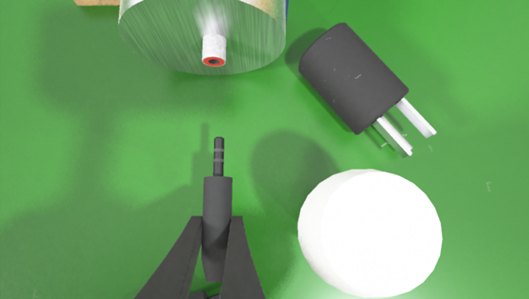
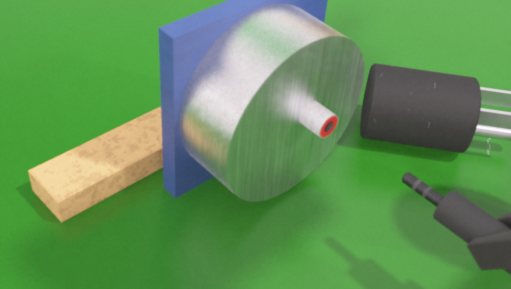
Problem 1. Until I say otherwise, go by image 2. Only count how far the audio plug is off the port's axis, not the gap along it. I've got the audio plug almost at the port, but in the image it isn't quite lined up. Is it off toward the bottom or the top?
top
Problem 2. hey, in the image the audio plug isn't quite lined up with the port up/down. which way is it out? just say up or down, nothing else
up
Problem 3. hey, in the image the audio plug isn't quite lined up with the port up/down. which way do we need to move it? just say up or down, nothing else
down
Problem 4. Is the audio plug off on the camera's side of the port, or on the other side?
the other side
